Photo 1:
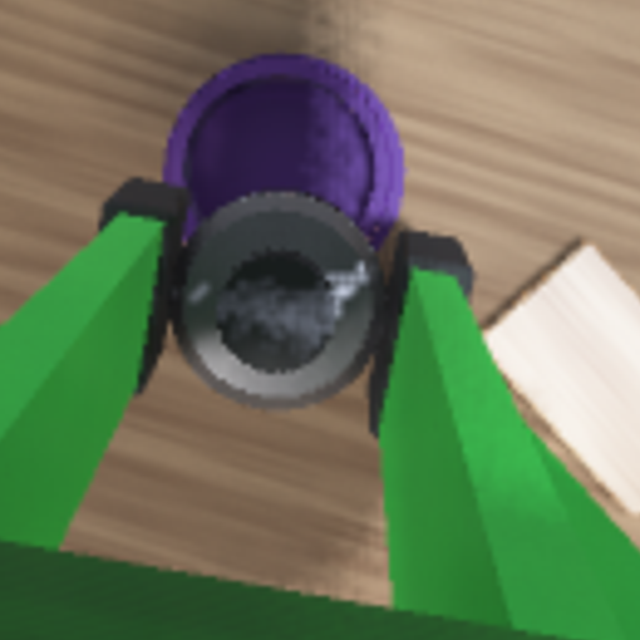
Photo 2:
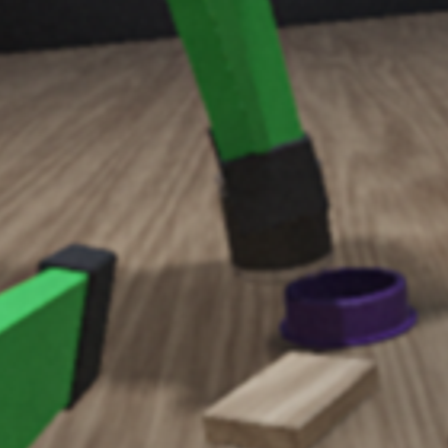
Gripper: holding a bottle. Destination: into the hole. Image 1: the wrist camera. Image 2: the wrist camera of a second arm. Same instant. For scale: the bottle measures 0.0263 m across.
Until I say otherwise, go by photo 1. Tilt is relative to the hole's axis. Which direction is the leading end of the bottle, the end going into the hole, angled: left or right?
left

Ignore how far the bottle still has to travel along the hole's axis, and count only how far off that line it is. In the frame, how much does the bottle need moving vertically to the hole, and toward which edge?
16.0 mm, toward the top edge

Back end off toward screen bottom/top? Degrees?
Toward screen bottom, 3°
